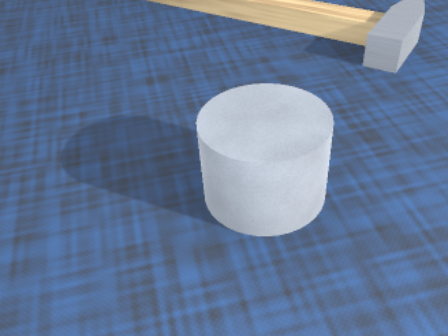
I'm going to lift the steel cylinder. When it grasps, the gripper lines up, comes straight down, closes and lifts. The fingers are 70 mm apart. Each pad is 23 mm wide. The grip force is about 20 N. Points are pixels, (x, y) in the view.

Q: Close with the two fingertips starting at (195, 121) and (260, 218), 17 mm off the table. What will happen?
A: It's held firmly, and lifts cleanly.
